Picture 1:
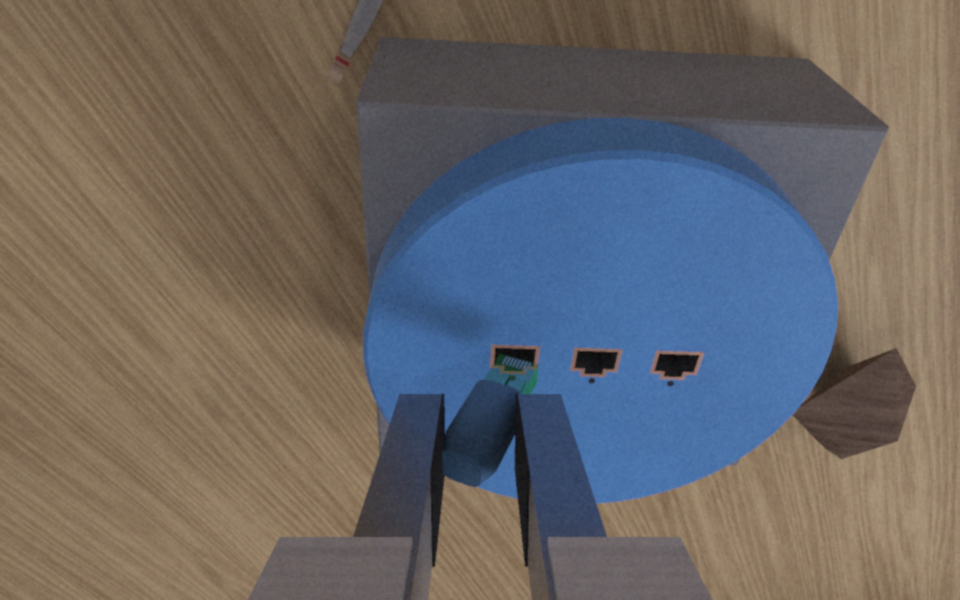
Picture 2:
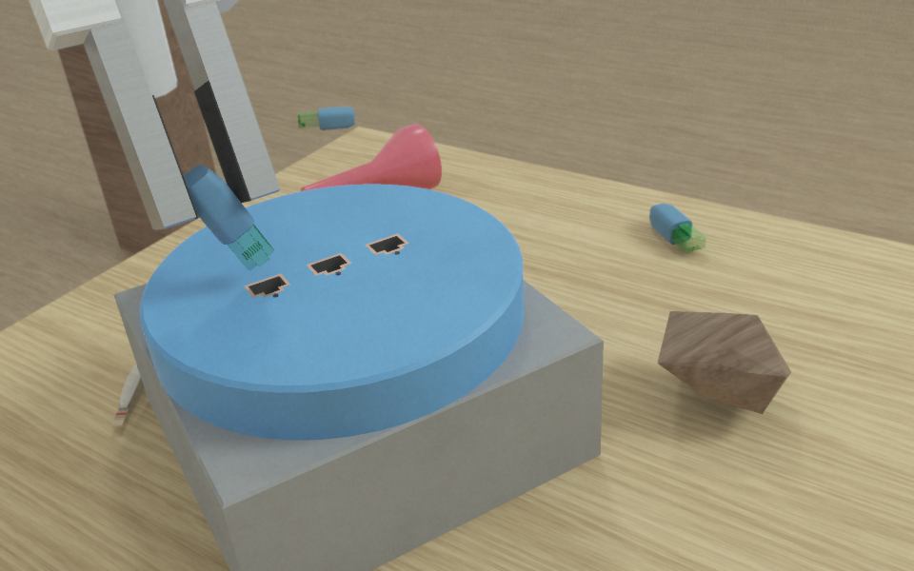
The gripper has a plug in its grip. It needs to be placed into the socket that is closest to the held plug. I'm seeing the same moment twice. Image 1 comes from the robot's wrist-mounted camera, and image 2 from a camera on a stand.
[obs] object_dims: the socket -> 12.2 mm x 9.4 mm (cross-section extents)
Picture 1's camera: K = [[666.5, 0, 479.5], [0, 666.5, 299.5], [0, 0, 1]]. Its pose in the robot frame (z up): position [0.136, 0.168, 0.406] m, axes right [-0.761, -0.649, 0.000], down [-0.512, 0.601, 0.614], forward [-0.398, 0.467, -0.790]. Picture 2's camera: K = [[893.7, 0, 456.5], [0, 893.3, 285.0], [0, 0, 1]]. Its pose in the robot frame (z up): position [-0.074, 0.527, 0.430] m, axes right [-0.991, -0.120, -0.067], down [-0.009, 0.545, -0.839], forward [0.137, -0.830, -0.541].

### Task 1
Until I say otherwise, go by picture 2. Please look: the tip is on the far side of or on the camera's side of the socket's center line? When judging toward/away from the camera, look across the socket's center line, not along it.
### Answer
Far side

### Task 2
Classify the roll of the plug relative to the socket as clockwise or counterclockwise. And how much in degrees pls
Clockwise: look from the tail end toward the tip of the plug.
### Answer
3 degrees counterclockwise

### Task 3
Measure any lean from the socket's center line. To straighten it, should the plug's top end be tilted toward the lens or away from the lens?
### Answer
Away from the lens, 4 degrees.

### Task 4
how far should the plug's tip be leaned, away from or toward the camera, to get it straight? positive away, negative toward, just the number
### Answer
-4°

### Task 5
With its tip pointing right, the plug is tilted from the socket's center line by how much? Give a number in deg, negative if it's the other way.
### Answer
+23

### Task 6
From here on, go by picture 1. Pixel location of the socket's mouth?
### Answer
(514, 357)

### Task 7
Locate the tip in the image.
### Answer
(518, 367)

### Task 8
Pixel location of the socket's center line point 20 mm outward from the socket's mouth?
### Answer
(517, 406)

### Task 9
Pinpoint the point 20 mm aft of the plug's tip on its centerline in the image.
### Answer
(492, 413)

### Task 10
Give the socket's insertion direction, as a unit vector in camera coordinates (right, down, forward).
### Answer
[0.00, -0.61, 0.79]

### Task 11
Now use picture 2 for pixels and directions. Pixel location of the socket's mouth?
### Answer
(267, 285)

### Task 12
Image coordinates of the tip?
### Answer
(259, 257)

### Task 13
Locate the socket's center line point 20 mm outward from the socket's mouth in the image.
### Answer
(257, 238)

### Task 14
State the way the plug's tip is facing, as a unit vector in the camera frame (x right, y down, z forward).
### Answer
[0.41, 0.66, 0.63]

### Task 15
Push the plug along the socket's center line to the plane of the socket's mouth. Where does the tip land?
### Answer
(263, 279)

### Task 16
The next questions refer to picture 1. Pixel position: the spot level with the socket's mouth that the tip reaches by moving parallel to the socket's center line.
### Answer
(517, 345)
